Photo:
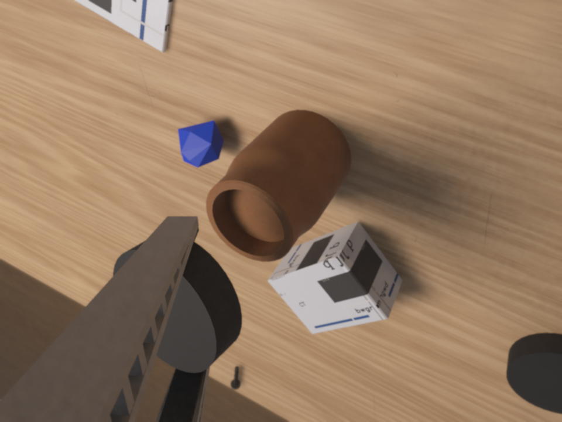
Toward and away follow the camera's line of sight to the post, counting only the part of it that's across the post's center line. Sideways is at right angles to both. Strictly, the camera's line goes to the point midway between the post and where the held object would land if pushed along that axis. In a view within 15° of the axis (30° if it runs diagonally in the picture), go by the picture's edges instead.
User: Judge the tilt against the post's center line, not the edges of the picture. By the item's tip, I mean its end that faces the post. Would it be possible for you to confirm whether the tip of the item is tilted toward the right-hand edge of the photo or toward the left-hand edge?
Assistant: It is tilted toward the right-hand edge.
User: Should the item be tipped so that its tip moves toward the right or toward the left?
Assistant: Its tip should move toward the left.
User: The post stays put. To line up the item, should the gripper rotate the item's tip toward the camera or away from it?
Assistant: Rotate the tip 4° toward the camera.
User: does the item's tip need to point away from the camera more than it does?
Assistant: no
